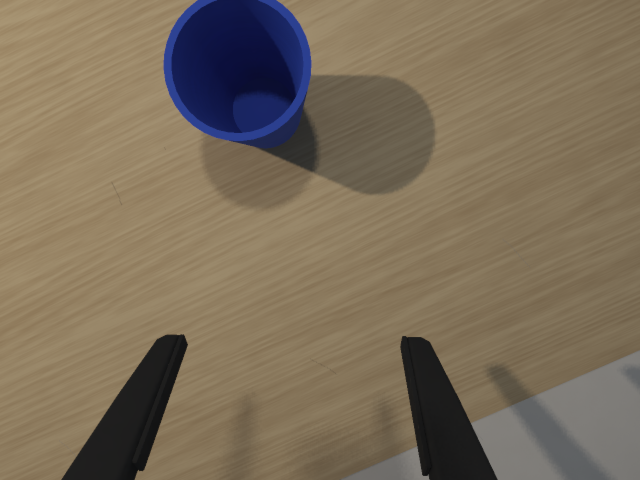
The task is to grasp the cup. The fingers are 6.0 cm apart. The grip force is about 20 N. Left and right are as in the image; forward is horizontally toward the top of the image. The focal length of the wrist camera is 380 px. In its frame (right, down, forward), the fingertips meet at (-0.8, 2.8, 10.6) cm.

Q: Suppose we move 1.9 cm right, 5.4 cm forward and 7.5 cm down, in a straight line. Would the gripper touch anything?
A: No
